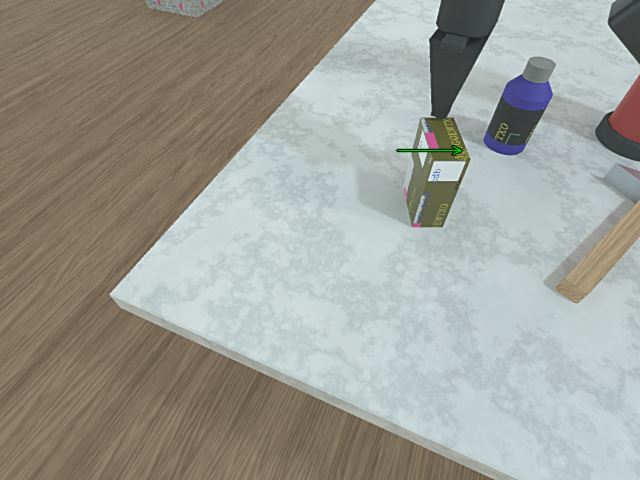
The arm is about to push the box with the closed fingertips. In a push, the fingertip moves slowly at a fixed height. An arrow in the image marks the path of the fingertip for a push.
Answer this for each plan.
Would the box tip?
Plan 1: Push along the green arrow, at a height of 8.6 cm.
Yes.
